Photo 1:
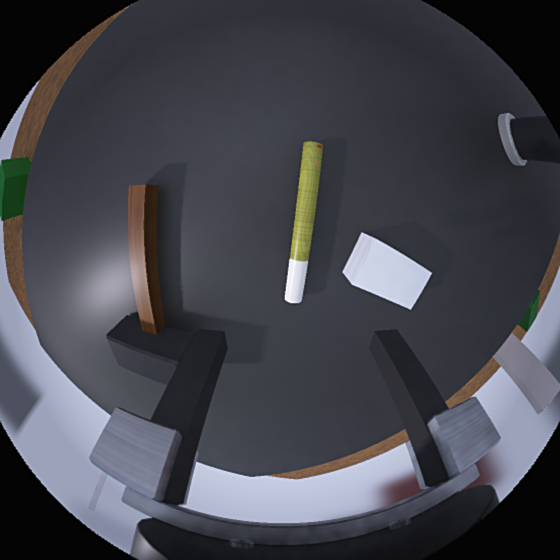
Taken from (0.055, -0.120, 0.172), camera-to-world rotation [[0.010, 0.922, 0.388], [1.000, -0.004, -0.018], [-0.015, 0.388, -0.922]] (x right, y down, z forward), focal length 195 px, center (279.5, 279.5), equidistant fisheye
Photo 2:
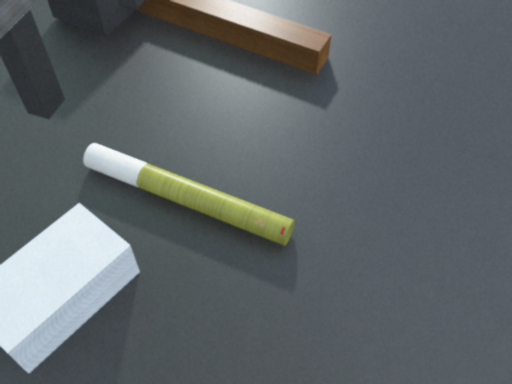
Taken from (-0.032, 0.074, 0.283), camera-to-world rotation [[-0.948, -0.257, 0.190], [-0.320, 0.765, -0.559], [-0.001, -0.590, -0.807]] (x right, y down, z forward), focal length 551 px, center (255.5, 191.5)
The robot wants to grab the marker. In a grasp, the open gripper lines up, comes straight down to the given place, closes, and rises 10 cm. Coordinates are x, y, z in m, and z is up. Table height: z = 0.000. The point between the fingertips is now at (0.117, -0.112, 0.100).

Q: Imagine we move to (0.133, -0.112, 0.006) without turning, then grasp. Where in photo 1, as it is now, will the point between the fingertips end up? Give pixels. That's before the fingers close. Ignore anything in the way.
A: (292, 287)

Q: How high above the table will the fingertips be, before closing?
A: 0.006 m

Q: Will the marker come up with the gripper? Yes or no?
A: Yes

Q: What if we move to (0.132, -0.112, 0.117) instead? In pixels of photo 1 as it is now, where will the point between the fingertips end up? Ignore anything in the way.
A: (302, 387)

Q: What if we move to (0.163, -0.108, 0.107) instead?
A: (304, 402)

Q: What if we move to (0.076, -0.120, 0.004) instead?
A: (283, 227)

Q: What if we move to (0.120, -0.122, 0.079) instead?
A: (280, 321)

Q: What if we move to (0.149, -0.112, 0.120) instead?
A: (300, 410)

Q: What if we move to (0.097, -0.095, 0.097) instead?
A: (338, 301)

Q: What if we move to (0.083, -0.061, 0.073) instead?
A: (386, 257)

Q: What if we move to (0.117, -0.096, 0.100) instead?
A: (332, 339)
